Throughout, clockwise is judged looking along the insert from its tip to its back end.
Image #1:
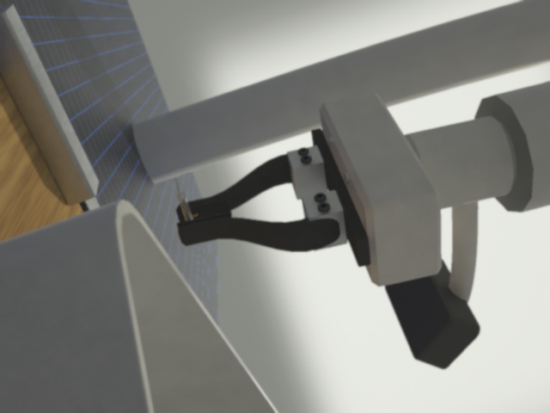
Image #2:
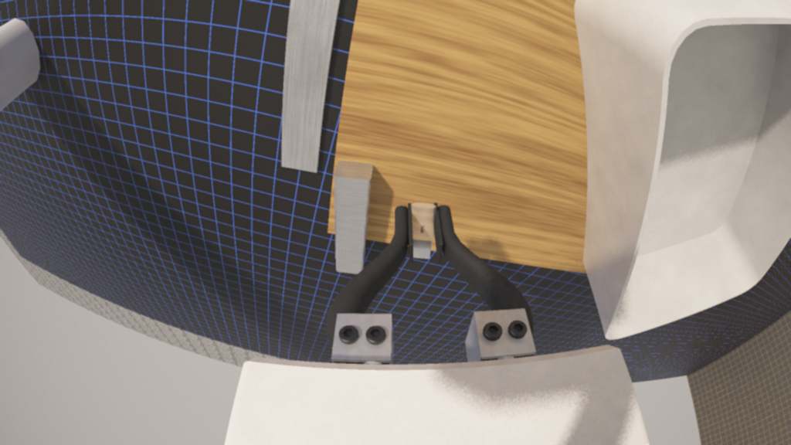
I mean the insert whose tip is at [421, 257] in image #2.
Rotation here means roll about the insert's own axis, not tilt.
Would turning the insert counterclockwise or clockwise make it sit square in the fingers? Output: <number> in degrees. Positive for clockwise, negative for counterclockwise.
8
